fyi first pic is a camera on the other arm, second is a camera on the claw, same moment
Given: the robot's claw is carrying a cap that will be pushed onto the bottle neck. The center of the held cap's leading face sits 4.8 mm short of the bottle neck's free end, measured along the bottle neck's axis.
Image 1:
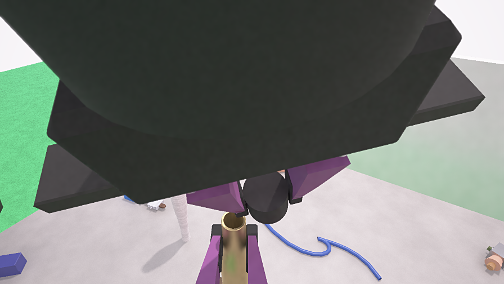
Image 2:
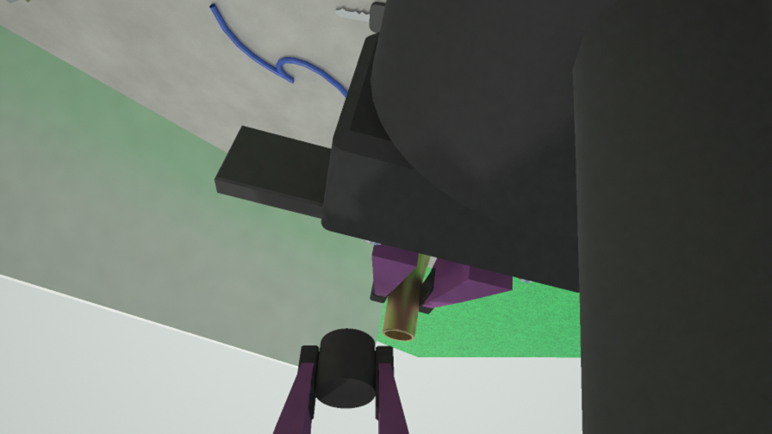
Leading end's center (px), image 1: [267, 204]
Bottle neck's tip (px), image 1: [233, 219]
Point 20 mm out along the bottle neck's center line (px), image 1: [231, 187]
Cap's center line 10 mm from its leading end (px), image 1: [266, 195]
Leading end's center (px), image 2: [347, 344]
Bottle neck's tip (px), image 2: [398, 335]
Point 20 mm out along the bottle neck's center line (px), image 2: [387, 405]
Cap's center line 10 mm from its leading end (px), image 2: [346, 374]
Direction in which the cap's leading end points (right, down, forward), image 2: [-0.01, -0.63, 0.78]
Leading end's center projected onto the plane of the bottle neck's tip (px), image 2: [351, 328]
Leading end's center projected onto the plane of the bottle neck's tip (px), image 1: [267, 211]
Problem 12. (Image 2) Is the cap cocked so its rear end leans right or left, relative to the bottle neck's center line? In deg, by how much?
9° right
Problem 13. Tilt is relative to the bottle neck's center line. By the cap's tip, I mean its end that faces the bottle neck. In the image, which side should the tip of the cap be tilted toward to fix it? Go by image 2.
Right
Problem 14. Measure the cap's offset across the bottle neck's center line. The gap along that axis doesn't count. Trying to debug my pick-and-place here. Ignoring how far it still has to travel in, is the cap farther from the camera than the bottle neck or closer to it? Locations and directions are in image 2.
Farther
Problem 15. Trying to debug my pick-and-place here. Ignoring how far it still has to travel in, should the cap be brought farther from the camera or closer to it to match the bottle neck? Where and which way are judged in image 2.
Closer
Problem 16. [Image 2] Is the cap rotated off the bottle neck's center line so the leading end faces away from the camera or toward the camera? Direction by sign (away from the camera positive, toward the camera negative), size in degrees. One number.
18
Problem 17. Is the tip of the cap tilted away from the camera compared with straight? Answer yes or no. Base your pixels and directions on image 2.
yes
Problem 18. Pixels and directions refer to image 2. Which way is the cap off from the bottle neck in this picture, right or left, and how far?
Left, 15 mm
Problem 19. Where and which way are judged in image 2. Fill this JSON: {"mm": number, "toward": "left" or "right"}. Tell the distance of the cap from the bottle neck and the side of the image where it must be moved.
{"mm": 15, "toward": "right"}
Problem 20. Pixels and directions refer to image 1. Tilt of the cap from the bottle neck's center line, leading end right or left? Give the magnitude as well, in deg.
6° right
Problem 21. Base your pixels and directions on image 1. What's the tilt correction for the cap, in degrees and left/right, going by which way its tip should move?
6° left
